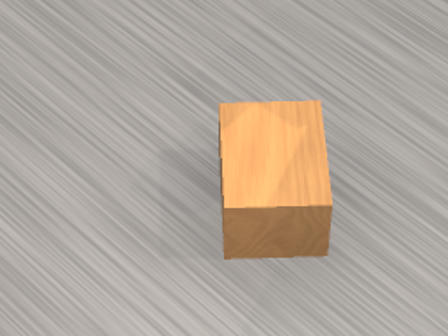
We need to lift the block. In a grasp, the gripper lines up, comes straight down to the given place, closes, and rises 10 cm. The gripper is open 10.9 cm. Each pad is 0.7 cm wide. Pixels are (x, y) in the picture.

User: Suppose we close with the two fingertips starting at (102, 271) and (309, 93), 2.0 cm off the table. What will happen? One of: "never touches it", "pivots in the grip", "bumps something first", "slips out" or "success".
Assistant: slips out
